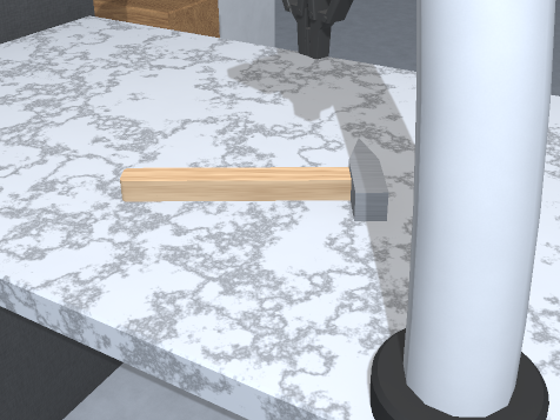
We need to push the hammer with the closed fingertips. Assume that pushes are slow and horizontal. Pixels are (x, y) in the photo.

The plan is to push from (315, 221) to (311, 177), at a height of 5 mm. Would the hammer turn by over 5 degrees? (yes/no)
yes
